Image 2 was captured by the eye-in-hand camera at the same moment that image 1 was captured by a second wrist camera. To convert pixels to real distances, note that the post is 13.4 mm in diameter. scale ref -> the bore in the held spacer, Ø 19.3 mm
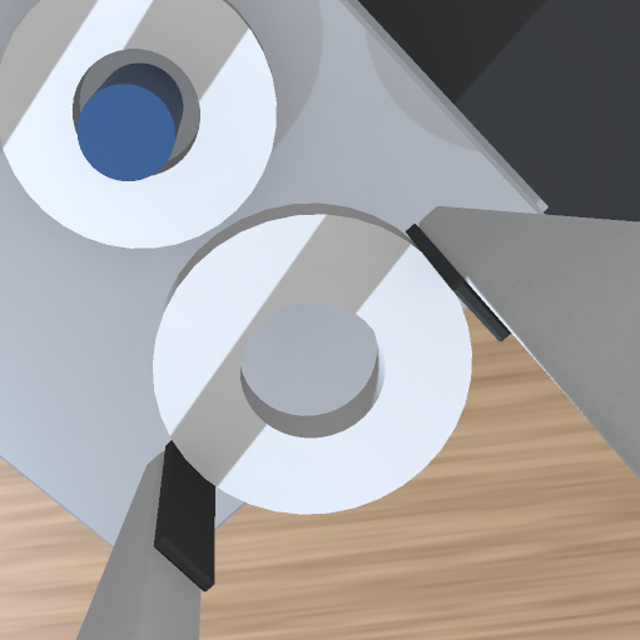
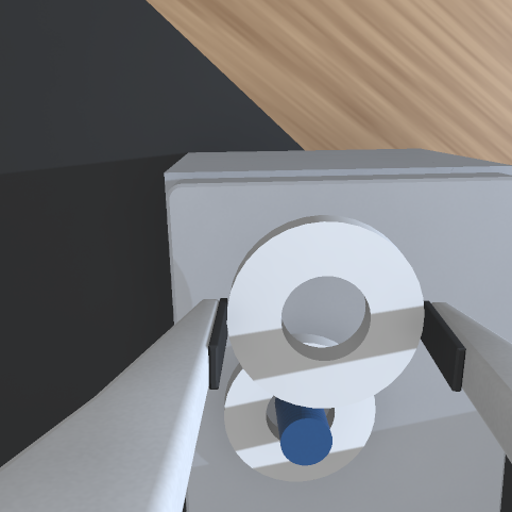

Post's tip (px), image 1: [126, 133]
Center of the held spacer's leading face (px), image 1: [308, 352]
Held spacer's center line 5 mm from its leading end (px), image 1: [311, 364]
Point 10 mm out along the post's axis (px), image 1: [118, 148]
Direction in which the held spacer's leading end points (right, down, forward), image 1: [-0.03, -0.30, 0.95]
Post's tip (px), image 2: [306, 442]
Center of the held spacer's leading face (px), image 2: [323, 307]
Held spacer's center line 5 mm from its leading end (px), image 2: [324, 315]
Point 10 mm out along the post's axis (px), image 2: [311, 463]
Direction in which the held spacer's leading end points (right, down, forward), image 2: [-0.03, -0.30, 0.95]
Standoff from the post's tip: 8.3 mm
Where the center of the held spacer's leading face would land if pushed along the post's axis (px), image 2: [318, 297]
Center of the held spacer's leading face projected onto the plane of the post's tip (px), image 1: [304, 330]
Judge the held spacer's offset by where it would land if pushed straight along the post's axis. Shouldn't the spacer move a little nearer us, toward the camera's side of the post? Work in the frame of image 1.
Yes
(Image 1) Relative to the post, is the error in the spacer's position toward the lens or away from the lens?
Away from the lens
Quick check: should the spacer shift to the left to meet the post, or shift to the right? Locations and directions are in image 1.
It should shift to the left.
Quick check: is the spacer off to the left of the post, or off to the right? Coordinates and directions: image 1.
It's off to the right.
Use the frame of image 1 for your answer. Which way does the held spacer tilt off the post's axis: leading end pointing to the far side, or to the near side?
Far side
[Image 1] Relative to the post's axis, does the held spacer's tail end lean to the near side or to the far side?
Near side
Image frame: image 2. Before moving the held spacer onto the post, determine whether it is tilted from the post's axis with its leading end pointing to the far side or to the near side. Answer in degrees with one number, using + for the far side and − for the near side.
-0.8
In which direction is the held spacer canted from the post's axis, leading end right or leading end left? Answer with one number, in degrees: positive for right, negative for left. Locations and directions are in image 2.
3.4
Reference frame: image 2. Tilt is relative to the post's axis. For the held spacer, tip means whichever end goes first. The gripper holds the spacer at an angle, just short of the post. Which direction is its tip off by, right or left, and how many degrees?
Right, 3.4 degrees
